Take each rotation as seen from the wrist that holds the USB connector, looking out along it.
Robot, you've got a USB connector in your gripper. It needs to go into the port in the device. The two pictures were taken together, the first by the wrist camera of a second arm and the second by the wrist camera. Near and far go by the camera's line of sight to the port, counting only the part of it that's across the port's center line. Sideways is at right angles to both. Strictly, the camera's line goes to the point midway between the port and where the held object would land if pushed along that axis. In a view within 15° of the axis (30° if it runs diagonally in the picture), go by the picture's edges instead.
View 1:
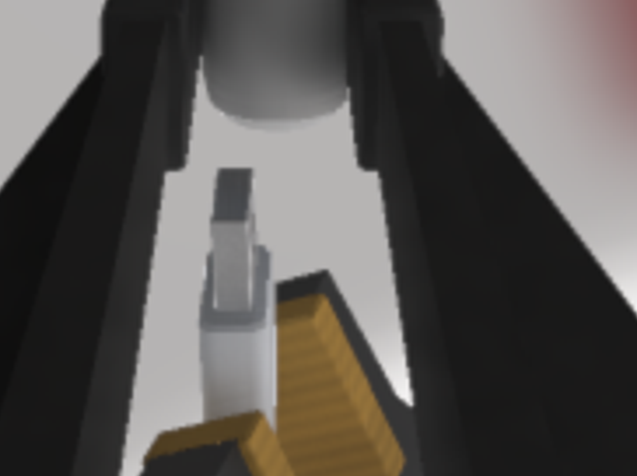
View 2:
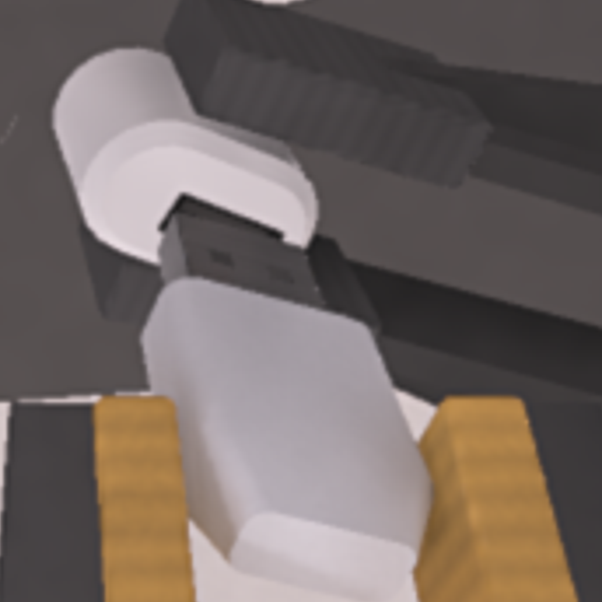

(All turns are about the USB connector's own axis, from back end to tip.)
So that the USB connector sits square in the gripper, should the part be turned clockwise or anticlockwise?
Anticlockwise
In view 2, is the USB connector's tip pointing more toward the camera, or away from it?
Away
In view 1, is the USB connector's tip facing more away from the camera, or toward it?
Toward
